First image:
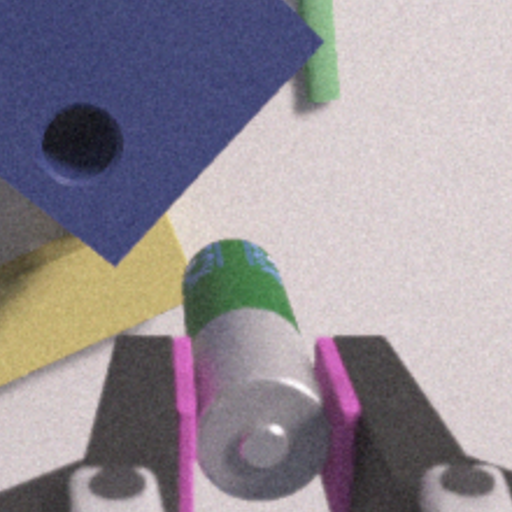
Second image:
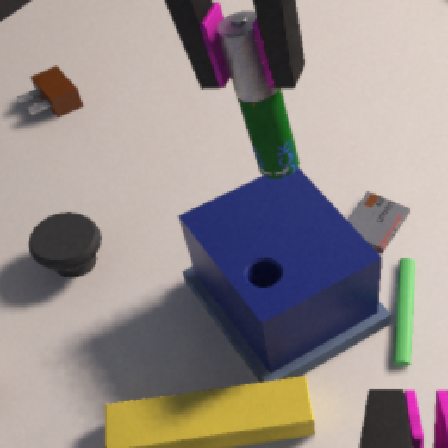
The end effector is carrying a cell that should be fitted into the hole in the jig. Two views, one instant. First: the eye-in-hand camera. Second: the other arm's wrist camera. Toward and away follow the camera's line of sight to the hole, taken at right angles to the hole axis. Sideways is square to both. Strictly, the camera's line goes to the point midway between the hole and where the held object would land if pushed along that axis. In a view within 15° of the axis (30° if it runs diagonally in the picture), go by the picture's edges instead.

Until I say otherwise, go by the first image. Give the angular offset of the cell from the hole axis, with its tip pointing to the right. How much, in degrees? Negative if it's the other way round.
7.4

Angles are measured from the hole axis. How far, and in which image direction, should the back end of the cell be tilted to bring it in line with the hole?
7.4° to the right

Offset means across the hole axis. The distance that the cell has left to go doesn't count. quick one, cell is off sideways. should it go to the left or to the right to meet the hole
to the left

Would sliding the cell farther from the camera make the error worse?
Yes

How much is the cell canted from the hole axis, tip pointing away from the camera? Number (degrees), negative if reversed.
8.2

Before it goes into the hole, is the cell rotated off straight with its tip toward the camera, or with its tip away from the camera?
It's rotated with its tip away from the camera.
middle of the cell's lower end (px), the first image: [231, 285]
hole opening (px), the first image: [80, 145]
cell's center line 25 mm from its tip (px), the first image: [244, 350]
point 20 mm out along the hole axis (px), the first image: [93, 174]
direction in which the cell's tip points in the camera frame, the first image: [0.00, -0.39, 0.92]
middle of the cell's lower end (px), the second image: [279, 166]
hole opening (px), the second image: [263, 272]
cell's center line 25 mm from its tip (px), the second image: [261, 101]
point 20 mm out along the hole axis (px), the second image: [258, 241]
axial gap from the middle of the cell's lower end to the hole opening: 65.6 mm
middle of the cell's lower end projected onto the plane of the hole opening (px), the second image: [291, 285]
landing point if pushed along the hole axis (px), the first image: [149, 160]

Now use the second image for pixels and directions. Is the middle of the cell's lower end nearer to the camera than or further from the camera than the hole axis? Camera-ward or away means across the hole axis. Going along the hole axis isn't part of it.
nearer

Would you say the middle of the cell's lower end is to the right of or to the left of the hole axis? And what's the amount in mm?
right, 11.5 mm

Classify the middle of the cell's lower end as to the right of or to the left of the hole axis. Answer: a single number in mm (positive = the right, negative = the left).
11.5

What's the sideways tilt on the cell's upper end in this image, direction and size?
Left, 8.3°

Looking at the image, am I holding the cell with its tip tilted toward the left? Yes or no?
No
